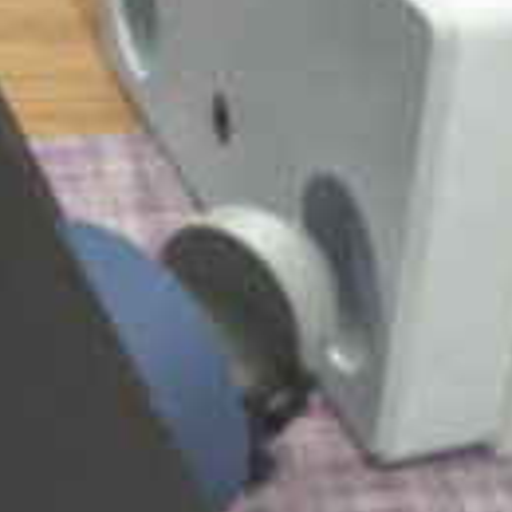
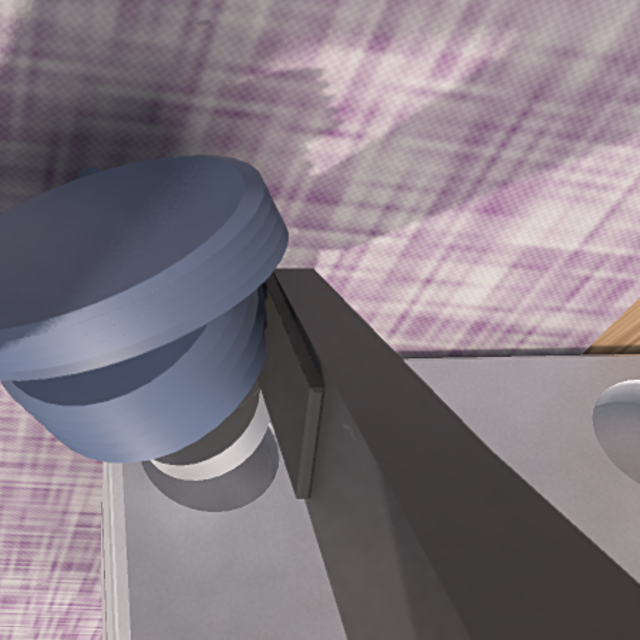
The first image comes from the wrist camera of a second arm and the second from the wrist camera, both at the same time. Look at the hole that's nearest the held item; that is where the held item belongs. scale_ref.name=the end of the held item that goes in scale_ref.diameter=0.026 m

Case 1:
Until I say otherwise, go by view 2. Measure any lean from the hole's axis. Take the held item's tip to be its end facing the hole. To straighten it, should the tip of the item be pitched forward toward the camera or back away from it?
The tip should be pitched forward toward the camera.
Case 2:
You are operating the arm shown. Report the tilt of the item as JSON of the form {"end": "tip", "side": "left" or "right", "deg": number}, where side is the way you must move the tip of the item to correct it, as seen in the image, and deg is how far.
{"end": "tip", "side": "left", "deg": 26}
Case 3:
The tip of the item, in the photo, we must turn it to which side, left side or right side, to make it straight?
left
